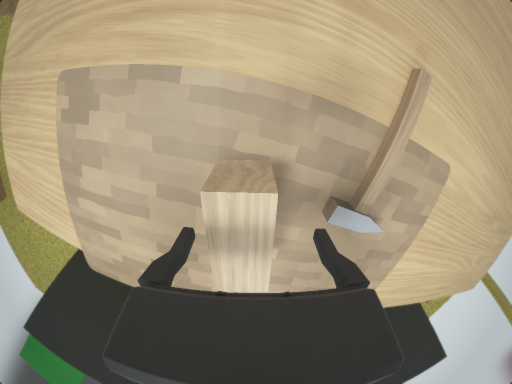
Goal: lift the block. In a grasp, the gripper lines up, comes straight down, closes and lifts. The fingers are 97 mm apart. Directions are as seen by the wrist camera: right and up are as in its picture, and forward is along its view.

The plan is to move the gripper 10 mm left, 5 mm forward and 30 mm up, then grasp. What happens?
It's held firmly, and lifts cleanly.
